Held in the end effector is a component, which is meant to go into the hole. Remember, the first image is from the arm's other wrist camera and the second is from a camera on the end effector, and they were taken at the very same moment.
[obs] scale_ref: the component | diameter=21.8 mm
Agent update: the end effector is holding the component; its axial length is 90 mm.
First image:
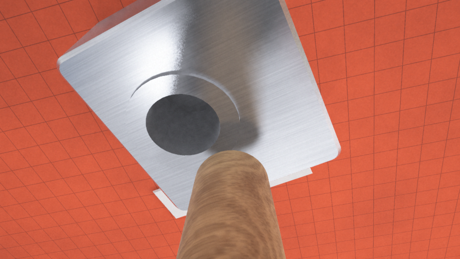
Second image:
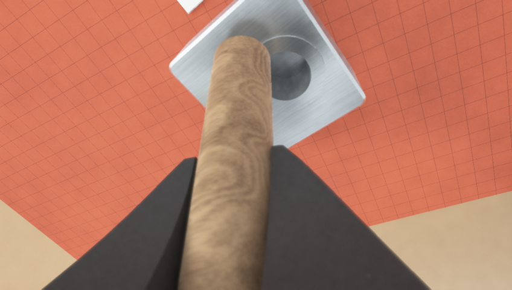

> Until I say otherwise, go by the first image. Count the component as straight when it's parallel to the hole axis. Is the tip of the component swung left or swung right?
It's swung right.
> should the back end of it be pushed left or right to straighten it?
right
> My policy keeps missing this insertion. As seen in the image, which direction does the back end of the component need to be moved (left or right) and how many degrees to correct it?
Right, 2 degrees
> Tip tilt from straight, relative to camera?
16° away from the camera.
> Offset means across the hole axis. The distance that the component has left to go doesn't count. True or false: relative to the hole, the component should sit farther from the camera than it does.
False
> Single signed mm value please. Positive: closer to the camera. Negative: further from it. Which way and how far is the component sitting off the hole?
-11.8
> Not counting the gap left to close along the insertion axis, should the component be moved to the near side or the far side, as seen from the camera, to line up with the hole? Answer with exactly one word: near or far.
near
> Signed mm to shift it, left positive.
15.8 mm
